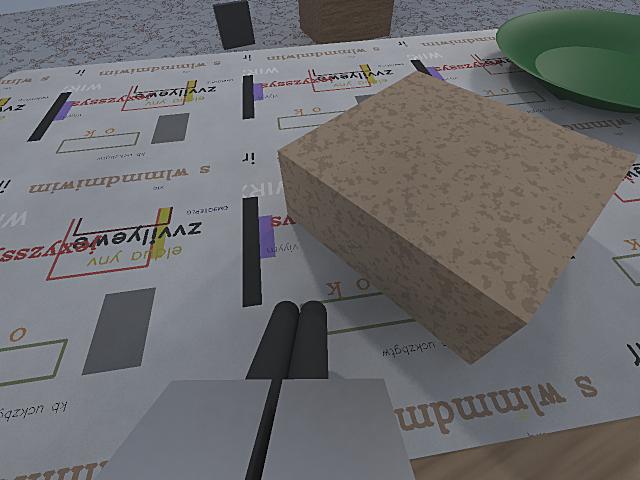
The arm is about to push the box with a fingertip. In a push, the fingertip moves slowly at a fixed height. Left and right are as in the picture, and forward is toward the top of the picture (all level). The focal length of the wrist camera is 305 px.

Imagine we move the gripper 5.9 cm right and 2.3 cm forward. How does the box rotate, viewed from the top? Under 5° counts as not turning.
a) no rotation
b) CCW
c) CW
b

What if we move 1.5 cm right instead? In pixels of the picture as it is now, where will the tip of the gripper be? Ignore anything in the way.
(339, 324)

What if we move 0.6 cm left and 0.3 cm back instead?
(284, 333)
